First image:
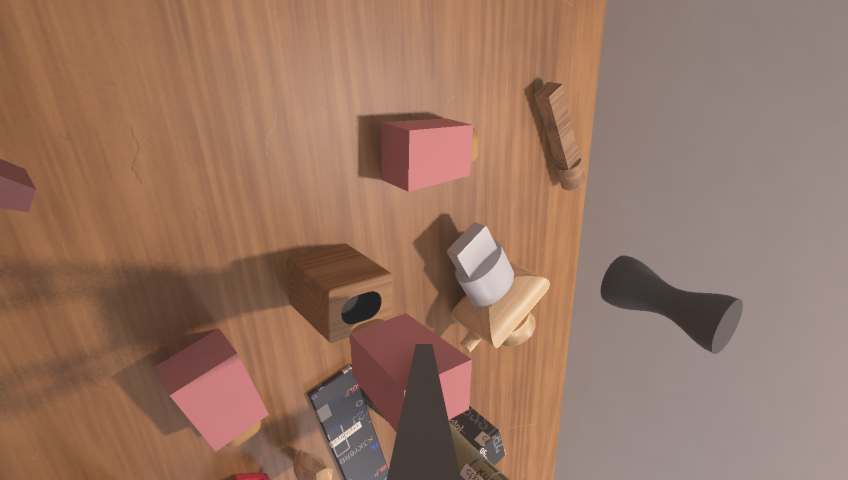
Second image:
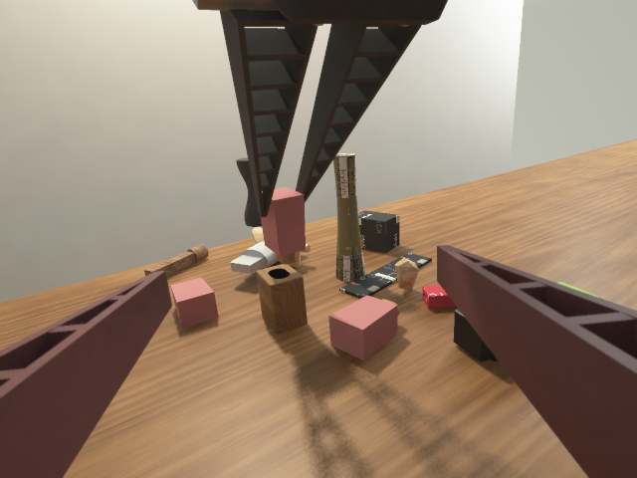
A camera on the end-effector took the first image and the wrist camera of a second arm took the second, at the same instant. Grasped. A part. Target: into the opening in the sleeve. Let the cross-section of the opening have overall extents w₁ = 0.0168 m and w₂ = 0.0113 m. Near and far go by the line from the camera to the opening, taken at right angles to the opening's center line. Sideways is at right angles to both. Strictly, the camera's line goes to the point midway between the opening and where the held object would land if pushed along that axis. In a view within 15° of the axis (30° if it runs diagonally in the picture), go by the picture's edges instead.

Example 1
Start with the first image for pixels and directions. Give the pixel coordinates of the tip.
(367, 332)

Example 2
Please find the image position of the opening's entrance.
(361, 307)

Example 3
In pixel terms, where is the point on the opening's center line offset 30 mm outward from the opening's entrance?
(412, 348)

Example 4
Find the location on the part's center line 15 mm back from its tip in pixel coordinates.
(390, 354)

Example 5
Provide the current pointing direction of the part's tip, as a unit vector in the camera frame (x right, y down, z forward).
[-0.58, -0.34, 0.74]

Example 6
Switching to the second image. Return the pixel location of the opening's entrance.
(278, 273)

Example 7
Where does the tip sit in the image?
(285, 259)

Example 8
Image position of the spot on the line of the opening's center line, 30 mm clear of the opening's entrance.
(273, 226)

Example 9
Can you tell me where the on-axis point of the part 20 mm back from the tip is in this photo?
(283, 228)

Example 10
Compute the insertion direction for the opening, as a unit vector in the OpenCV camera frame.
[0.08, 0.95, 0.32]

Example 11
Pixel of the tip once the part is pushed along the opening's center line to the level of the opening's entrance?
(287, 273)

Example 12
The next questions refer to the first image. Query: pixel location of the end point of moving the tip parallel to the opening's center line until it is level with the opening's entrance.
(353, 321)

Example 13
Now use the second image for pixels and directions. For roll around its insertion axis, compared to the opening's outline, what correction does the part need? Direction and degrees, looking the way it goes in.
Clockwise 3°

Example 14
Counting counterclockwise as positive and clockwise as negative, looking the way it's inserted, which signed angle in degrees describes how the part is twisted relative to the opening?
3°

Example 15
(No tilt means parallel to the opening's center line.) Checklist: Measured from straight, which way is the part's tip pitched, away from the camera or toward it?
The tip is pitched 3° away from the camera.

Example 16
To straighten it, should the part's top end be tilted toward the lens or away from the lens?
Away from the lens, 3 degrees.

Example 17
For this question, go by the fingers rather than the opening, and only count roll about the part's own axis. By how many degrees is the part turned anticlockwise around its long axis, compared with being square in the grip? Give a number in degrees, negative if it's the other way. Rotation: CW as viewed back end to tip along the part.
0

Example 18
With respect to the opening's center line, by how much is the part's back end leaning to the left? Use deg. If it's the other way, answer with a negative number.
-1

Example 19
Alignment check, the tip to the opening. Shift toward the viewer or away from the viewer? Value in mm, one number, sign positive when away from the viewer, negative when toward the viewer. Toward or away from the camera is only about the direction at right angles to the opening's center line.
2

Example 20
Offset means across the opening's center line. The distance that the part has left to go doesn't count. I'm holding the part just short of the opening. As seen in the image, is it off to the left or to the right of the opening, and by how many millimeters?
To the right, 5 mm

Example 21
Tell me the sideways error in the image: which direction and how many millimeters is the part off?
Right, 5 mm

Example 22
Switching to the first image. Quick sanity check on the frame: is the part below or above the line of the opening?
Below

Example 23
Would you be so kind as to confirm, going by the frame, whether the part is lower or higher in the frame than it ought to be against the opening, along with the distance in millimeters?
Lower, 5 mm

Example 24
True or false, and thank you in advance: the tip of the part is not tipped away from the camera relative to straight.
False

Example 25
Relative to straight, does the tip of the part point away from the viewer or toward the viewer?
away
